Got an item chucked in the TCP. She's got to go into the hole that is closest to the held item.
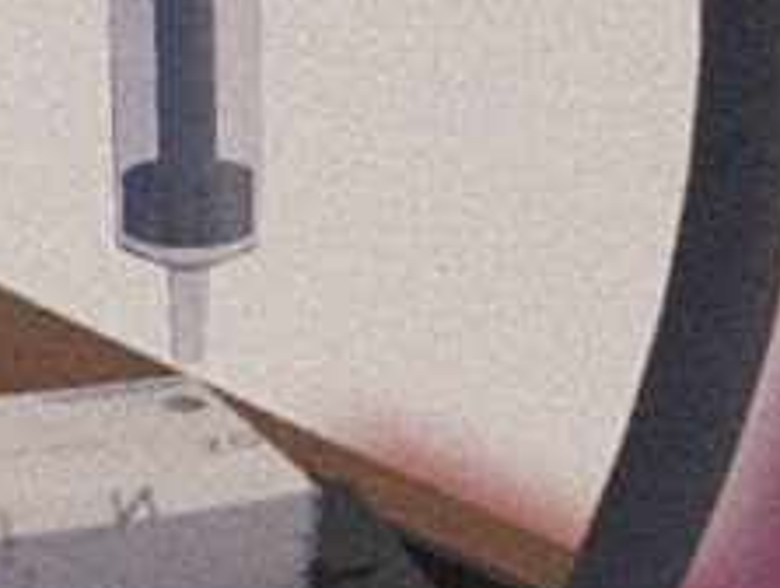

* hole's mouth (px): (183, 403)
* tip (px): (188, 357)
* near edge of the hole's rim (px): (183, 412)
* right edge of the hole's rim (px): (206, 403)
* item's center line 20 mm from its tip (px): (187, 180)
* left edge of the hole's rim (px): (160, 403)
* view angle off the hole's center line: 69.0°
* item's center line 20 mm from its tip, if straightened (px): (188, 177)
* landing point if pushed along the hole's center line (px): (188, 394)
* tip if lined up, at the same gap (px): (183, 366)
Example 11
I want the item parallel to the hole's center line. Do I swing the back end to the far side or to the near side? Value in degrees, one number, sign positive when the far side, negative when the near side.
4.6
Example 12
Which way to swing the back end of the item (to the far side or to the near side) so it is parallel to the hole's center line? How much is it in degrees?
far side, 4.6°
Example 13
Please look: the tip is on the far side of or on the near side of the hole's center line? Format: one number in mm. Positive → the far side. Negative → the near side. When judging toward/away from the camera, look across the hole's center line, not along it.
3
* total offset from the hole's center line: 3 mm
